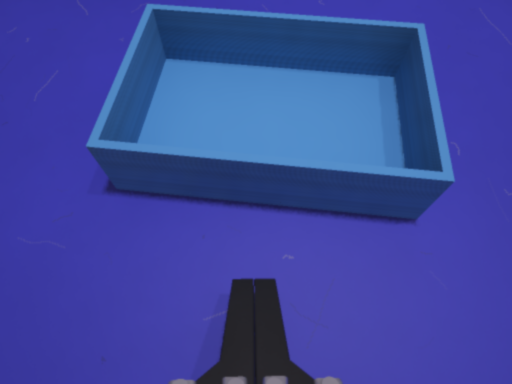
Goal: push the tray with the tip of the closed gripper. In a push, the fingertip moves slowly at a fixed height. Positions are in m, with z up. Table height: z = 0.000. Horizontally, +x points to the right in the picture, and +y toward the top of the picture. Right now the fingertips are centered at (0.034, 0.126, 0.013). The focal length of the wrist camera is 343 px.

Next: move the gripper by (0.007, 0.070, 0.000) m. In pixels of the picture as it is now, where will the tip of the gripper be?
(268, 152)

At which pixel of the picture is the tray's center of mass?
(273, 112)

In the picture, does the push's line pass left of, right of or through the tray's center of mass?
Through it

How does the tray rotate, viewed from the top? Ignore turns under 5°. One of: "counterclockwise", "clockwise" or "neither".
neither
